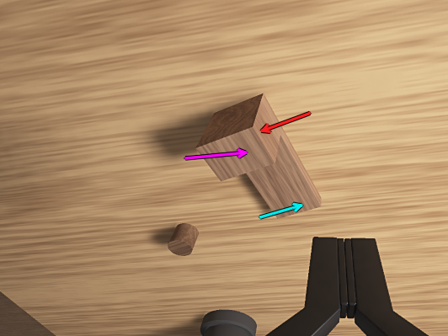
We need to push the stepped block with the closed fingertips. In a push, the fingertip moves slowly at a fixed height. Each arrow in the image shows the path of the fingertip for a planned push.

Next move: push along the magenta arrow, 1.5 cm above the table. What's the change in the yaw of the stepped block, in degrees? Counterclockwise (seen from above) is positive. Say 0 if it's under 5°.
0
